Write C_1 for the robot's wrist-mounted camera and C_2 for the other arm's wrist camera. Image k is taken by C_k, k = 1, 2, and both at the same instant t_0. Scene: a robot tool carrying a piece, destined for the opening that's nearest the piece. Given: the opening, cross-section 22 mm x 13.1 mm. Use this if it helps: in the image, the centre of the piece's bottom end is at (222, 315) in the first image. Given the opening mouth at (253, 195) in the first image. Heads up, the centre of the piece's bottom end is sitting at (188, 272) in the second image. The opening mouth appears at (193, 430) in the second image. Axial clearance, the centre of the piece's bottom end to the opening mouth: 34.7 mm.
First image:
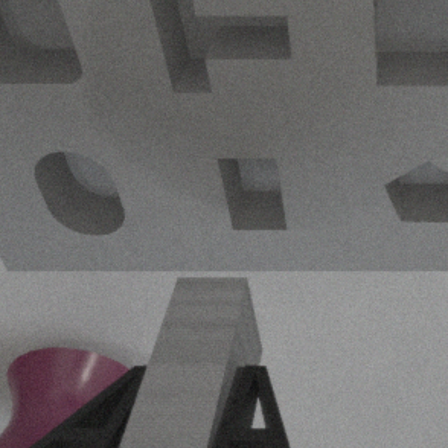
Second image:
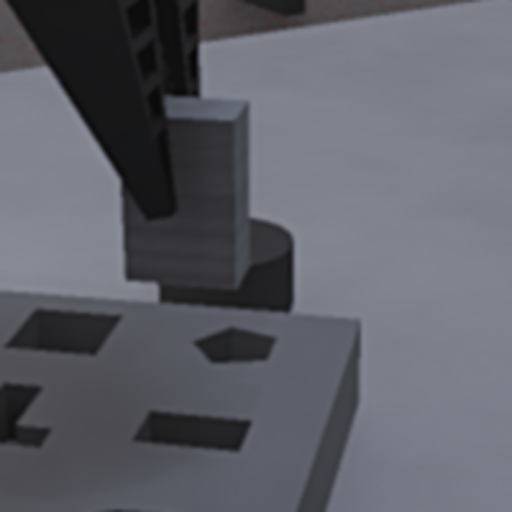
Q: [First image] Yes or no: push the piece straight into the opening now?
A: Yes. It's lined up and straight, so slide it straight in.
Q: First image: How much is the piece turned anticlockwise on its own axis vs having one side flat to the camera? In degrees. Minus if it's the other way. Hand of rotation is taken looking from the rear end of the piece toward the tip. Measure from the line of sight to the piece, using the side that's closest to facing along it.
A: 19
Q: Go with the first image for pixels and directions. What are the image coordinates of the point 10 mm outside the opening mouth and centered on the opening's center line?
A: (245, 225)
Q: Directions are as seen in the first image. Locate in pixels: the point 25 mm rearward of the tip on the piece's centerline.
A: (190, 438)
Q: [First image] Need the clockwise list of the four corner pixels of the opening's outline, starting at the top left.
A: (217, 158), (276, 158), (287, 229), (232, 229)
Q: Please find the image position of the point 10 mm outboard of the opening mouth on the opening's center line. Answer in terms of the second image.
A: (192, 386)
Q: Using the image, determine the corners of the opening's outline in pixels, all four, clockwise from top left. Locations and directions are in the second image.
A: (149, 410), (253, 420), (239, 452), (131, 441)
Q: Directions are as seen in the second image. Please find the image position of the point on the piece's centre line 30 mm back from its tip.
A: (184, 120)
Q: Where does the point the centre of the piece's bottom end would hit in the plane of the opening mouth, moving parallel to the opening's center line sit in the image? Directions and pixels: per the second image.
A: (192, 430)
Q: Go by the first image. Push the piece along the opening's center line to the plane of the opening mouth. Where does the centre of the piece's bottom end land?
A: (253, 195)
